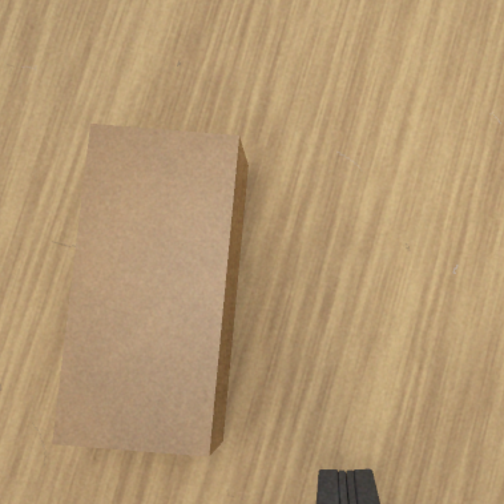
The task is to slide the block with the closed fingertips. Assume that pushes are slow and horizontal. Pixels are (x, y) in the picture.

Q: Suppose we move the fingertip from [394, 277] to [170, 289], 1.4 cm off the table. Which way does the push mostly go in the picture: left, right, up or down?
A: left

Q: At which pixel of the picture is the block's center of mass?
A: [160, 290]

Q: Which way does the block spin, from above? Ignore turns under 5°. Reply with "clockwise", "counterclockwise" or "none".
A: none
